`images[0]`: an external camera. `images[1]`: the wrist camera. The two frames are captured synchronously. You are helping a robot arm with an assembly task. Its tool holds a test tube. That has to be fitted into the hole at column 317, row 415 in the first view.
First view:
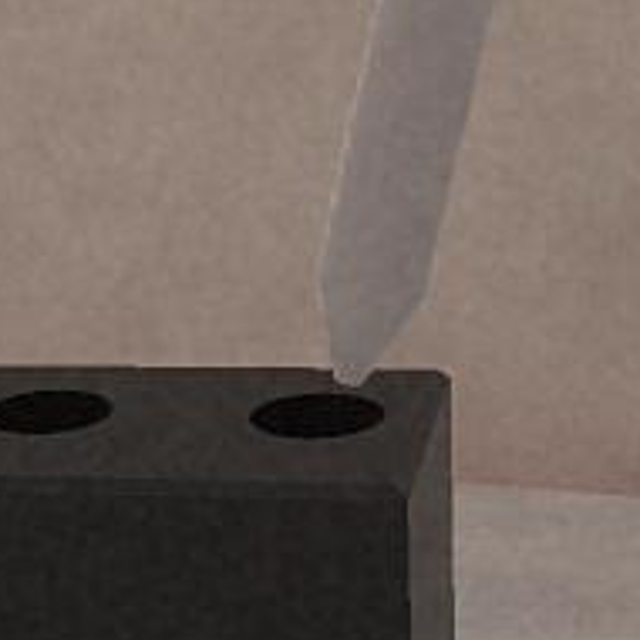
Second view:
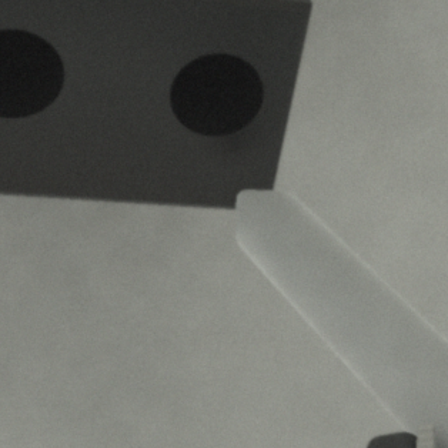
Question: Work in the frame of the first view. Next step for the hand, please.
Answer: Swing the test tube's rear end 14° left and 4° to the near side, pivoting on its tip. Shift the test tube 3.3 mm left and 14.0 mm to the far side. Then slide it straight in.
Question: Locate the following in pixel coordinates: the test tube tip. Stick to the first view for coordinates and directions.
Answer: (348, 381)
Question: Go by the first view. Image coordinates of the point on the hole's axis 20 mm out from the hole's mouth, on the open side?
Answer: (311, 237)
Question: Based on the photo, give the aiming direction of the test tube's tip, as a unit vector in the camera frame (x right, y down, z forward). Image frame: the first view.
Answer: [-0.16, 0.93, 0.35]
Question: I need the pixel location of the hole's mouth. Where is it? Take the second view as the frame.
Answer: (217, 95)
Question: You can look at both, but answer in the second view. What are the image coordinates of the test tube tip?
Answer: (245, 198)
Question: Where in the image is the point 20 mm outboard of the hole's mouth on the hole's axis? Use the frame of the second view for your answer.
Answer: (235, 154)
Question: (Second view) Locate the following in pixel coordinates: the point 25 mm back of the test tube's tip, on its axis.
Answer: (313, 268)
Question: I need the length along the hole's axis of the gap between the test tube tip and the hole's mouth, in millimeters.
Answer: 8.6
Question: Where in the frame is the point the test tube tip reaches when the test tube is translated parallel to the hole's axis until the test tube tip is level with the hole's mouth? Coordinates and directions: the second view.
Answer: (237, 172)
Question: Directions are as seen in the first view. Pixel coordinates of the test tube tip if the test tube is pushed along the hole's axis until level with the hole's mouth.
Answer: (350, 460)
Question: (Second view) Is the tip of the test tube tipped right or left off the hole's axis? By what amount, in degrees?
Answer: 14° left
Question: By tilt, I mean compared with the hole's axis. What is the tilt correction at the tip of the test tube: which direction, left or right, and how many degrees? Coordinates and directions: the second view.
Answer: Right, 14°
